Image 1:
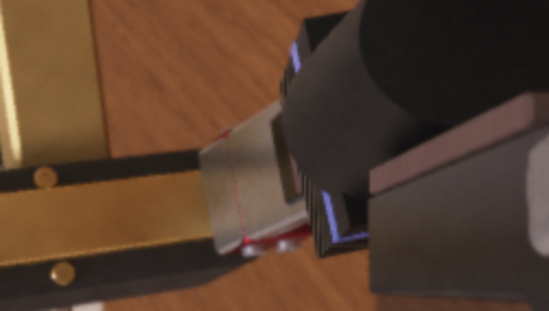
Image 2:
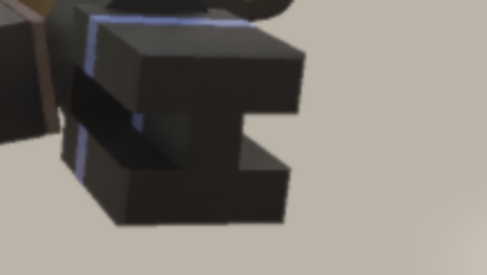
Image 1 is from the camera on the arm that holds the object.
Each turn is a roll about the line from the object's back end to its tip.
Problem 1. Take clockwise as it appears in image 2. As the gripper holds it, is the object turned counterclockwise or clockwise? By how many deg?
Clockwise, 12 degrees
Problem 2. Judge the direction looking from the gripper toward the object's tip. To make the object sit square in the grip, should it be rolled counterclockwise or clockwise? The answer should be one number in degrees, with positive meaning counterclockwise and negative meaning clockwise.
-12
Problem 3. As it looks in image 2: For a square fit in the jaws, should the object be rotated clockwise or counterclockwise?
Counterclockwise
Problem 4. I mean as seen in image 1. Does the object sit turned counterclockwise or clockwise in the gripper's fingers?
Counterclockwise
